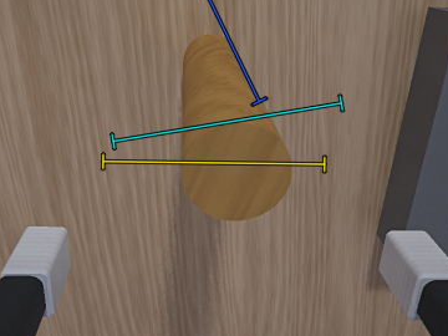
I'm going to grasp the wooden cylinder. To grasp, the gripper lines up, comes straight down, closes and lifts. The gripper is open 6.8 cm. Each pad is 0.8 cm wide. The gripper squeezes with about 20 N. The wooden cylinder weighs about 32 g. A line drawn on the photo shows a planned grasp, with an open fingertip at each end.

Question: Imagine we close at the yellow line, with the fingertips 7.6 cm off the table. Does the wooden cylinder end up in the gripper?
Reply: No
